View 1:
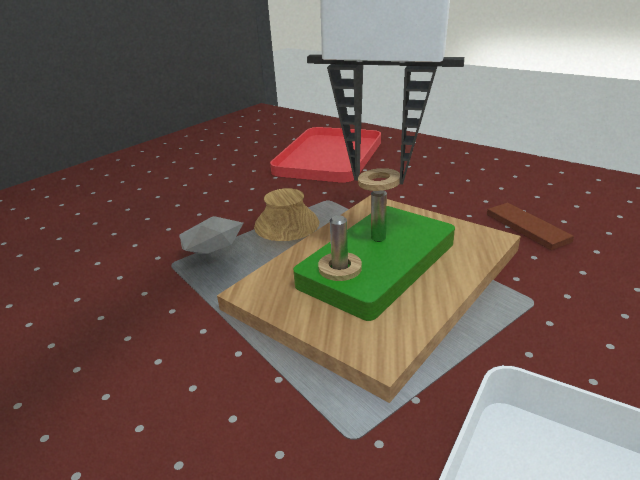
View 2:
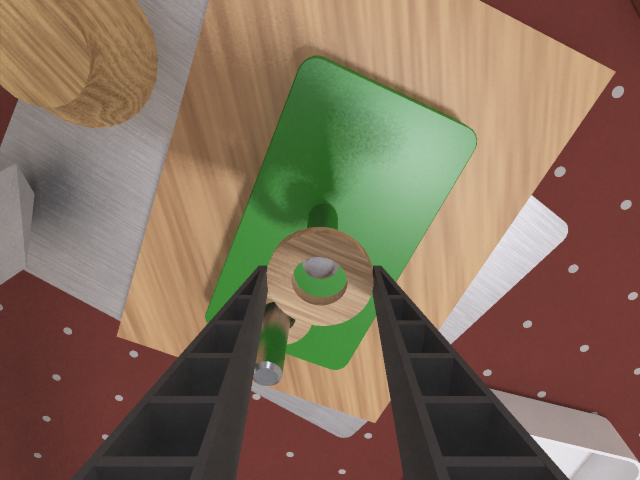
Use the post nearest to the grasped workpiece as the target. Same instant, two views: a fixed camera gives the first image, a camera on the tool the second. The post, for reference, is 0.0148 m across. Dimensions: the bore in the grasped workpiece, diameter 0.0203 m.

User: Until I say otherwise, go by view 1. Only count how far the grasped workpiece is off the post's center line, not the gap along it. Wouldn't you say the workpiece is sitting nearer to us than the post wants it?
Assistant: No

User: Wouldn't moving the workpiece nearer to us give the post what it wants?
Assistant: Yes
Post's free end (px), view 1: (378, 191)
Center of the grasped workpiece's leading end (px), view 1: (379, 182)
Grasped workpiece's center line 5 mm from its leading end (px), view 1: (379, 177)
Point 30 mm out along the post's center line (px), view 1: (379, 161)
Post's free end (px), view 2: (320, 265)
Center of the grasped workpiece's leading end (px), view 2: (320, 274)
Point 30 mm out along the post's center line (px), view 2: (318, 309)
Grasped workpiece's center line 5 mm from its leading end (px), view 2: (319, 281)
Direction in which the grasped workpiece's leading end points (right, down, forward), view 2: [0.09, -0.43, 0.90]
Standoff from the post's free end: 8.9 mm
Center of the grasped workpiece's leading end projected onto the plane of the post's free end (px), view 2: (321, 262)
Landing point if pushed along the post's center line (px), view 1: (379, 190)
